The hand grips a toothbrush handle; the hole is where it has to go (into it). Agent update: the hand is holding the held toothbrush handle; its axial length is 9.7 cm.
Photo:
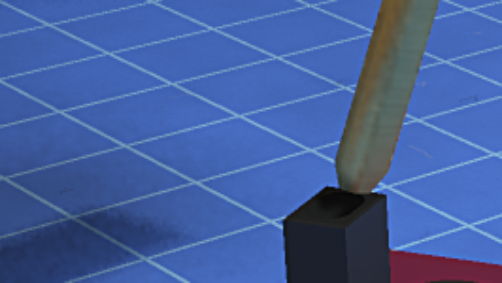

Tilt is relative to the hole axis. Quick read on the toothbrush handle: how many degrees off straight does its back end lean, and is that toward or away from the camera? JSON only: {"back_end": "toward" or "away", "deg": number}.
{"back_end": "away", "deg": 6.9}

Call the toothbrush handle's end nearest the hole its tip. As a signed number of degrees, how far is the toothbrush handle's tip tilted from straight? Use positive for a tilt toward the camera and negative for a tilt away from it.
+6.9°

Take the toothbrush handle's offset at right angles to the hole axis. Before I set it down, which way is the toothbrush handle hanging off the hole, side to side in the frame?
Right

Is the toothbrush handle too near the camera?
No

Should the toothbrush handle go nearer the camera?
Yes

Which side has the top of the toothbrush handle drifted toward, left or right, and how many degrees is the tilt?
Right, 18.7°

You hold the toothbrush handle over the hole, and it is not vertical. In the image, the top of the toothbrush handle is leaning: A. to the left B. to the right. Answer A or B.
B

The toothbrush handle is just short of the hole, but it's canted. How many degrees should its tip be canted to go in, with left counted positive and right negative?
-18.7°
